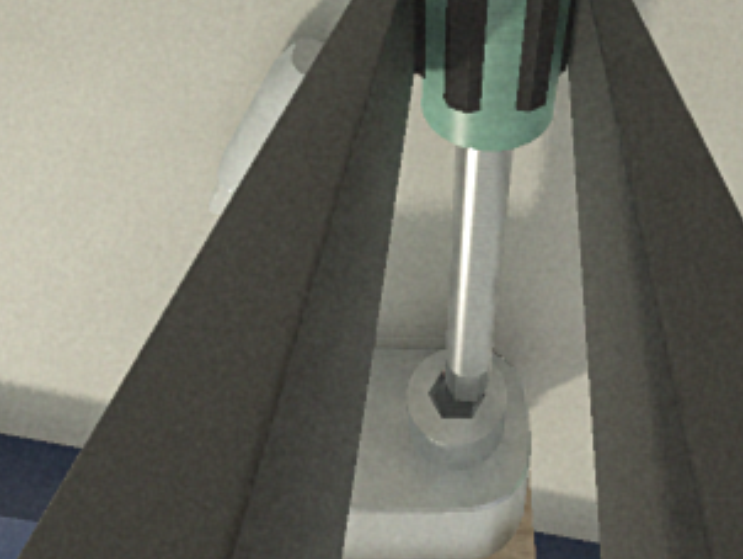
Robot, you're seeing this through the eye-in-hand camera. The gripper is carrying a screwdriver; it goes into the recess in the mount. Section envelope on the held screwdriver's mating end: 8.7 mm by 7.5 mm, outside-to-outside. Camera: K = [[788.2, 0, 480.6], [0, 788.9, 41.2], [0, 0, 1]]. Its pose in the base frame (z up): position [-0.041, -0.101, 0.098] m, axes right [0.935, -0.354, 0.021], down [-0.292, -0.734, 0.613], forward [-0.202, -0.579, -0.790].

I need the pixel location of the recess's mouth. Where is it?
[457, 393]

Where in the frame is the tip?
[466, 384]

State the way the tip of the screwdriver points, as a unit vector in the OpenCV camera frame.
[-0.05, 0.79, 0.61]

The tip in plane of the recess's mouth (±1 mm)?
Yes

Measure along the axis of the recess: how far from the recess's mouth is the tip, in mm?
0.2 mm

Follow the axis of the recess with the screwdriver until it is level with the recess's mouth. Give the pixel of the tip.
[466, 384]

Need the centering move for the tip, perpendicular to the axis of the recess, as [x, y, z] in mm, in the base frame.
[-1.8, 0.7, 1.8]

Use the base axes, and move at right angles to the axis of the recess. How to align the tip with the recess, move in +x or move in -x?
-x

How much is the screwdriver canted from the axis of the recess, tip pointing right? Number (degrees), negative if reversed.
-1

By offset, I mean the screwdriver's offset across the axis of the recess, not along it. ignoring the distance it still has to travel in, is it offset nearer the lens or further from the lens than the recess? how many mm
further from the lens, 1.9 mm

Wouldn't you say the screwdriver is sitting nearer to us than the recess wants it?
No

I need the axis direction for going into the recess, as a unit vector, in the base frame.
[-0.38, -0.93, 0.00]

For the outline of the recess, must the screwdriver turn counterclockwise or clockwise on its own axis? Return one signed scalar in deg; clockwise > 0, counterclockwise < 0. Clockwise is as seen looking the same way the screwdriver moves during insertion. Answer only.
-3

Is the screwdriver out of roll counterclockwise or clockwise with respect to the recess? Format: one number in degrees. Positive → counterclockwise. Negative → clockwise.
-3

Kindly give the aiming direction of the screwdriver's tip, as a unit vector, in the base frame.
[-0.40, -0.92, 0.01]

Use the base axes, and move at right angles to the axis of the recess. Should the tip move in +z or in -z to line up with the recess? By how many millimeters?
1.8 mm +z
